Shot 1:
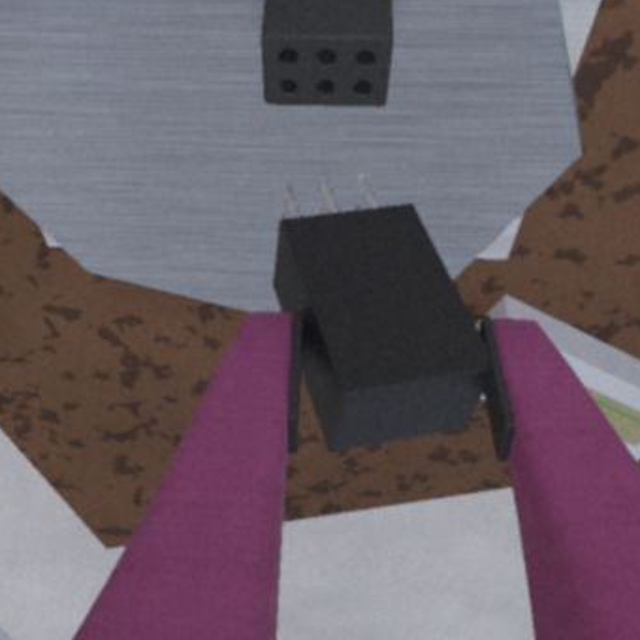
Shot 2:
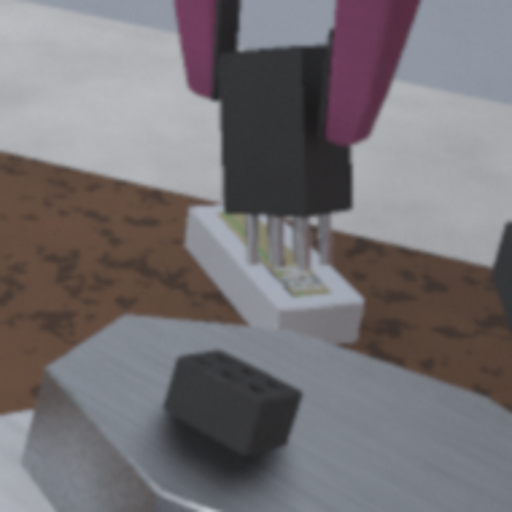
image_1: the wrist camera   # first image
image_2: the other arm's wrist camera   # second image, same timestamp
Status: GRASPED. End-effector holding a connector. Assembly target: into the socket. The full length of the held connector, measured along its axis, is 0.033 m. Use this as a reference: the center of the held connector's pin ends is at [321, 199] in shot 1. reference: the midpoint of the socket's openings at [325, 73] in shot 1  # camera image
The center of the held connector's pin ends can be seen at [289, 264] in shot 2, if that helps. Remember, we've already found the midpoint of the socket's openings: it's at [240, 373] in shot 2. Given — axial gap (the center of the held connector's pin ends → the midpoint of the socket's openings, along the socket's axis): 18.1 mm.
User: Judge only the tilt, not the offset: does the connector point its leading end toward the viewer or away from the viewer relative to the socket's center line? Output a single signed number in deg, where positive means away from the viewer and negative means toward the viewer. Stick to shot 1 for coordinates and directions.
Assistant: 7

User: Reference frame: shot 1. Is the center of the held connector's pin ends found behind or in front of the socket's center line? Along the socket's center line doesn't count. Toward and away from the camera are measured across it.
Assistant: behind

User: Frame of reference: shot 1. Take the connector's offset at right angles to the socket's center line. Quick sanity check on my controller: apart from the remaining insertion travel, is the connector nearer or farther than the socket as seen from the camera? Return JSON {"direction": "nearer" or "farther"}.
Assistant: {"direction": "farther"}

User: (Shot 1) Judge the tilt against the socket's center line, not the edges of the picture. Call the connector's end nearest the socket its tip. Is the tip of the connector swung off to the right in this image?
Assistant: No.

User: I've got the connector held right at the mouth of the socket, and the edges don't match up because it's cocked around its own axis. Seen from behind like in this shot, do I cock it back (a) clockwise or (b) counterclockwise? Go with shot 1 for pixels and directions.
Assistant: b

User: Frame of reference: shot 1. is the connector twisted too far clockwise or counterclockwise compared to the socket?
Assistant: clockwise

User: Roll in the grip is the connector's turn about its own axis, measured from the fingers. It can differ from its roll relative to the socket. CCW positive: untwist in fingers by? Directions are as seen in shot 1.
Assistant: +6°

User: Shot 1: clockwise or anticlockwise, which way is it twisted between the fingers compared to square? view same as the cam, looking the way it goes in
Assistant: clockwise
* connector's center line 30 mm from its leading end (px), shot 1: [401, 388]
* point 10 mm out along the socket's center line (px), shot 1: [324, 128]
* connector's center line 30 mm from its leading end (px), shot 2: [282, 68]
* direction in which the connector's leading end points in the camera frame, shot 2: [0.06, 0.99, 0.13]
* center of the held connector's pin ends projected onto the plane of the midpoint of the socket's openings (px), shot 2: [256, 370]
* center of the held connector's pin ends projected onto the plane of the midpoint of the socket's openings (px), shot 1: [324, 98]

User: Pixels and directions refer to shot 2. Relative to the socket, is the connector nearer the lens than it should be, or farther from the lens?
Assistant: Farther

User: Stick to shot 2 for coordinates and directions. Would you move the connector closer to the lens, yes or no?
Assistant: Yes
